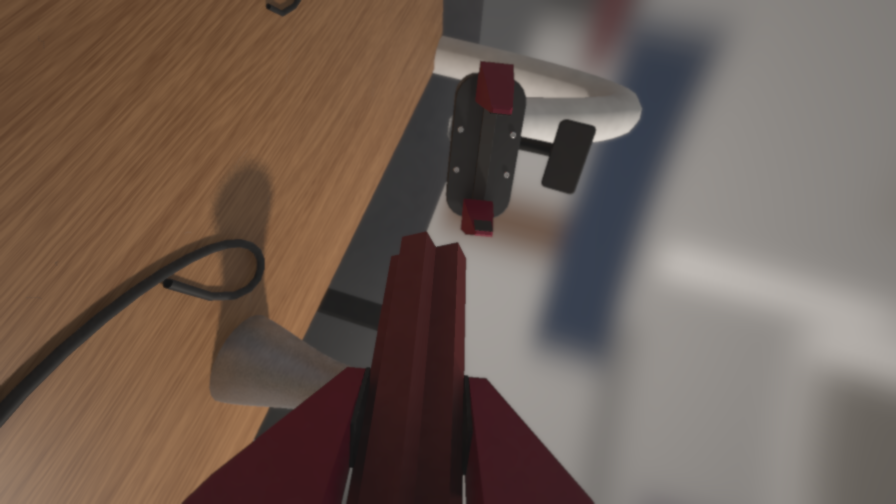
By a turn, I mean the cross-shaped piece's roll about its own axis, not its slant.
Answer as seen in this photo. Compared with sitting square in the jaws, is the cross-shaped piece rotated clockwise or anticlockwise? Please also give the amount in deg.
26° anticlockwise

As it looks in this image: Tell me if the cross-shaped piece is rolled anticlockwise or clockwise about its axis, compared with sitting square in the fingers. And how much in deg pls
26° anticlockwise

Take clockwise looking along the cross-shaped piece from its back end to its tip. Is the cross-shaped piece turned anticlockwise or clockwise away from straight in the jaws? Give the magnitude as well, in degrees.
26° anticlockwise
